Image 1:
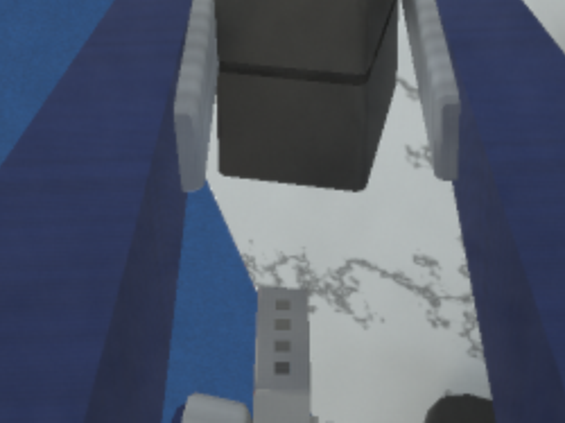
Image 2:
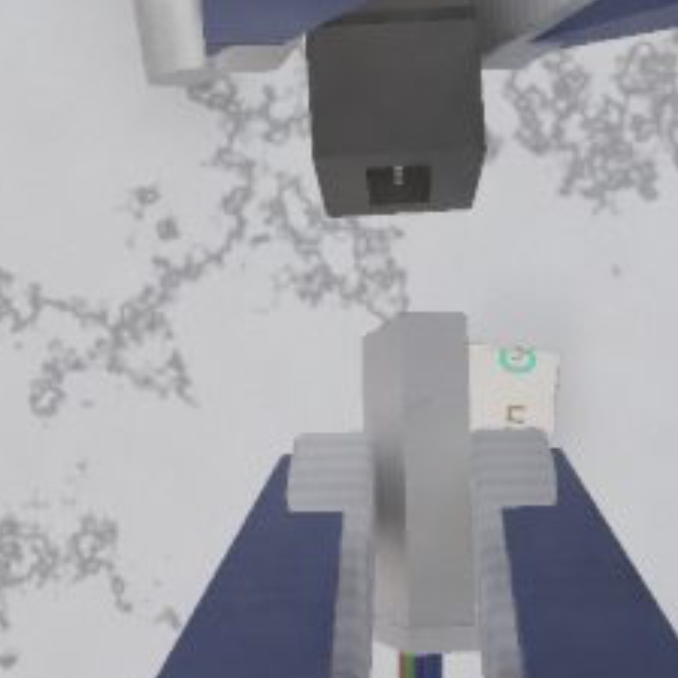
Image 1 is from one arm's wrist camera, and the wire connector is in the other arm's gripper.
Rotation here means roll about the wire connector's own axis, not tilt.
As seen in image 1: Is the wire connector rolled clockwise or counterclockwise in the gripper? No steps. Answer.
counterclockwise
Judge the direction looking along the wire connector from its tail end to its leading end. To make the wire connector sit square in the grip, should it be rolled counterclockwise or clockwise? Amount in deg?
14.8 degrees counterclockwise
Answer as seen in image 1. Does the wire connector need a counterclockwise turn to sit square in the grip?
no
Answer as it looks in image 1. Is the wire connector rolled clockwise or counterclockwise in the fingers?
counterclockwise
